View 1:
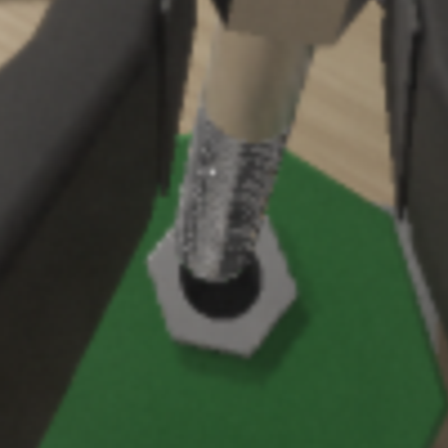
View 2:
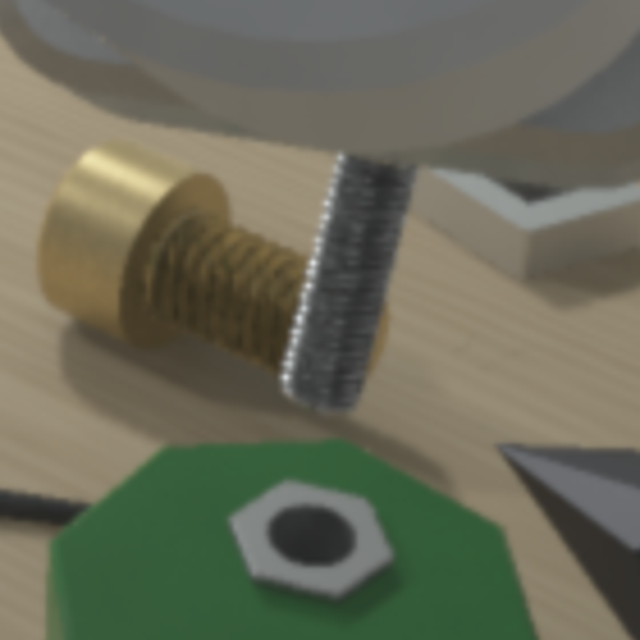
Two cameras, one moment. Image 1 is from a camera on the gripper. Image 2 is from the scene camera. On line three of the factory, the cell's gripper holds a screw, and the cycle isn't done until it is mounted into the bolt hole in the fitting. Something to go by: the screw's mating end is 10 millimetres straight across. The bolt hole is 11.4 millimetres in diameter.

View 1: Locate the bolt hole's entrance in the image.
[220, 275]
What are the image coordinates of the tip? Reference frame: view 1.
[212, 242]
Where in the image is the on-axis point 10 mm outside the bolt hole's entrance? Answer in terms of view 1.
[218, 262]
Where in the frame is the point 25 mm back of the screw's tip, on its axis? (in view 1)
[237, 143]
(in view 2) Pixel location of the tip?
[320, 394]
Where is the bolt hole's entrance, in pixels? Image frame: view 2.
[311, 535]
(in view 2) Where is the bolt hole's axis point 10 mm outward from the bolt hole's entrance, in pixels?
[316, 476]
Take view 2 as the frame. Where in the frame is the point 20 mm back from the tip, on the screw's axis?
[355, 252]
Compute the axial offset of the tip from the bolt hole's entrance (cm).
2.33
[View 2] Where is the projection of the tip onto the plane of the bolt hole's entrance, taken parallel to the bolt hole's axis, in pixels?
[309, 535]
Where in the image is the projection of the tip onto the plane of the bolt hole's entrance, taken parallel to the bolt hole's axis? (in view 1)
[218, 275]
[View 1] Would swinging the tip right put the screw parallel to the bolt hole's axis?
yes
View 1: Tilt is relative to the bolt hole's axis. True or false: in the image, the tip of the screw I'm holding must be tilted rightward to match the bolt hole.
True
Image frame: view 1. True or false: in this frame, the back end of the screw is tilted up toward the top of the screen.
True
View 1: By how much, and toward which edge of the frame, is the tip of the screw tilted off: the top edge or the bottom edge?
12.6° toward the bottom edge
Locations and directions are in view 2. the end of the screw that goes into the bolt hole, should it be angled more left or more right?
right
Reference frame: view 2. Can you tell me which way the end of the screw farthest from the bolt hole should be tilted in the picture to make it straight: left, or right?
Left
